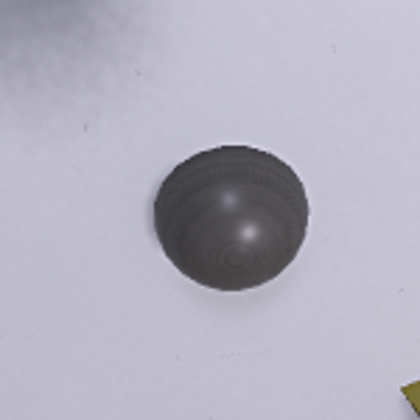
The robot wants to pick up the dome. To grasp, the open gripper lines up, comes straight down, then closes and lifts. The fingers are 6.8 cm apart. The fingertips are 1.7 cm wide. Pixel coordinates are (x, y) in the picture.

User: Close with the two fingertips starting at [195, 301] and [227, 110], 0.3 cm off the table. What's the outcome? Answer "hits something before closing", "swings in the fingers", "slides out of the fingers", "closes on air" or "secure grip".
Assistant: secure grip
